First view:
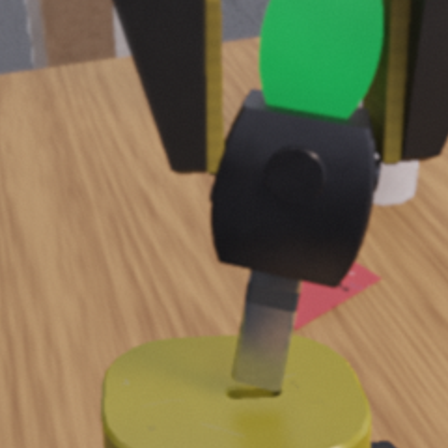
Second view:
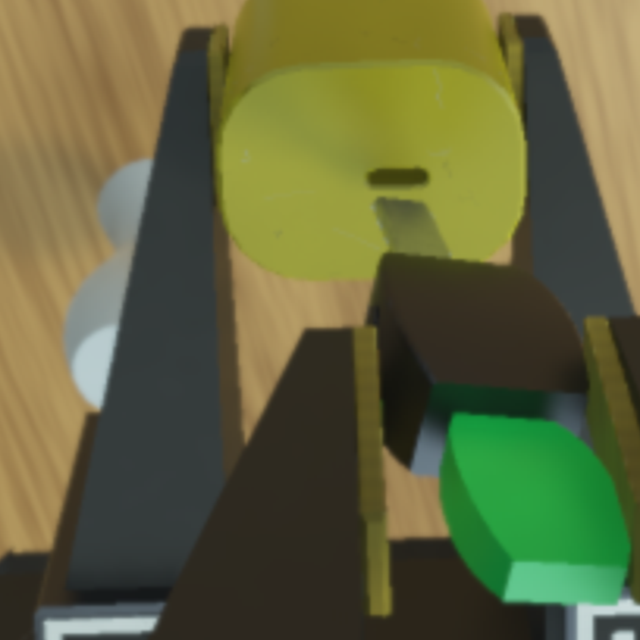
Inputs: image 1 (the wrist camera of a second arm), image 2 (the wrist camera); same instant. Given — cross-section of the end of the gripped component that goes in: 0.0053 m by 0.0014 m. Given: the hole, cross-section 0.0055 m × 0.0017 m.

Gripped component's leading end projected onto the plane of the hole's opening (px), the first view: x=256, y=400
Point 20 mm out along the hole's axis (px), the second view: x=411, y=314
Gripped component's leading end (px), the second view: x=400, y=206
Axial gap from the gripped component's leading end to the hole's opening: 2.1 mm
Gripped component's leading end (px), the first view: x=256, y=382

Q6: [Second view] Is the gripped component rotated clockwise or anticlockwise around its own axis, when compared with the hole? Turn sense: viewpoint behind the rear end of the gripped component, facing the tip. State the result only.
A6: Clockwise

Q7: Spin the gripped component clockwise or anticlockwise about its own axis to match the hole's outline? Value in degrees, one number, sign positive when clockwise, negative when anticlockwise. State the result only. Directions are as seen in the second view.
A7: -15
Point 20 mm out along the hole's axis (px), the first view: x=250, y=217

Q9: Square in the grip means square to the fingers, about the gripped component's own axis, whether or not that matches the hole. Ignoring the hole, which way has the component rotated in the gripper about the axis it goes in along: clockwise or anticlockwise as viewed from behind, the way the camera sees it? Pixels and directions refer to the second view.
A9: clockwise
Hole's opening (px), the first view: x=253, y=391

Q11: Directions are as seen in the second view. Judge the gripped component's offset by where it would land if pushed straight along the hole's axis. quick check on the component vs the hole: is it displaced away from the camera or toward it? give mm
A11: away from the camera, 1.5 mm

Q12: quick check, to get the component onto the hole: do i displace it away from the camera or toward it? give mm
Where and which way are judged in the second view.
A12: toward the camera, 1.5 mm
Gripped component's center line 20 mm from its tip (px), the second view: x=461, y=345
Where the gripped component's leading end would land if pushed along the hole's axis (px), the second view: x=398, y=193
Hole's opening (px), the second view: x=397, y=178

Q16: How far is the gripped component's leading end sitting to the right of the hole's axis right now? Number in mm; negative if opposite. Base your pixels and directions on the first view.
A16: 0.3
